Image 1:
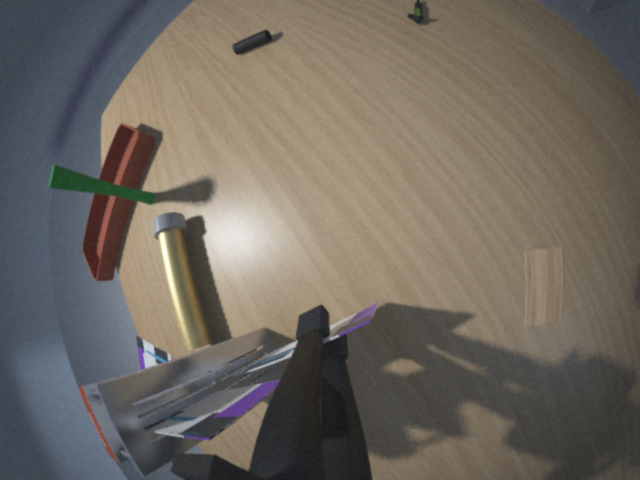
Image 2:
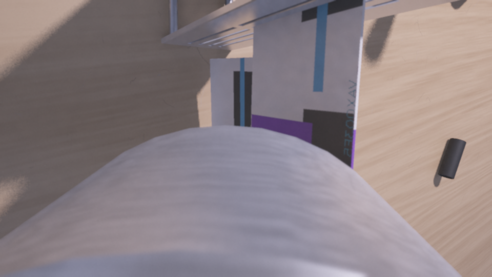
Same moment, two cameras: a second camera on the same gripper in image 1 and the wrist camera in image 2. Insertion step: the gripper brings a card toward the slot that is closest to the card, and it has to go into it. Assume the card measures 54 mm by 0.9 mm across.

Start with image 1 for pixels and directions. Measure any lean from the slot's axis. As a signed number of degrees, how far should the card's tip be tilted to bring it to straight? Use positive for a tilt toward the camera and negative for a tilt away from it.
-2.8°

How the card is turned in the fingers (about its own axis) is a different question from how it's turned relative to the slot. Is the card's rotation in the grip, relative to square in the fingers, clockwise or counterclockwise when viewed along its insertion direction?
Clockwise

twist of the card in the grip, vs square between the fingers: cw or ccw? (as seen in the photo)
cw

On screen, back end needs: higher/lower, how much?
Lower, 4.1°

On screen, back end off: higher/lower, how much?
Higher, 4.1°

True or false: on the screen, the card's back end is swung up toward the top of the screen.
True
